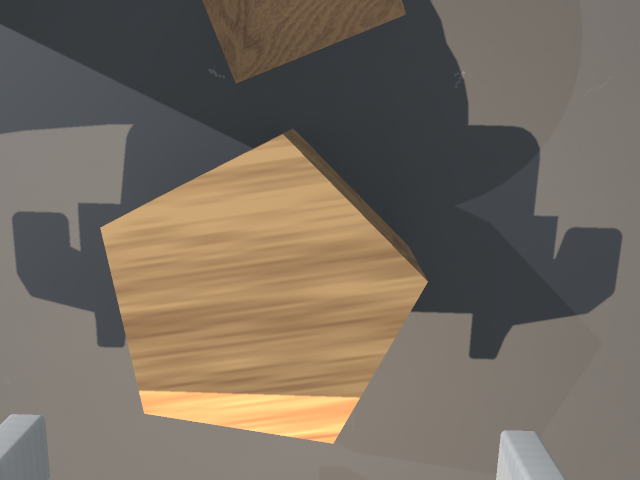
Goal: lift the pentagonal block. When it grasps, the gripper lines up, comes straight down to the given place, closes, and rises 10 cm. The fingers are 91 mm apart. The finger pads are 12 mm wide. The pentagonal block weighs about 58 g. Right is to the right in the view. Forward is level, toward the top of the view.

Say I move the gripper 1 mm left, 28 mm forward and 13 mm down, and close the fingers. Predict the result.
It's held firmly, and lifts cleanly.
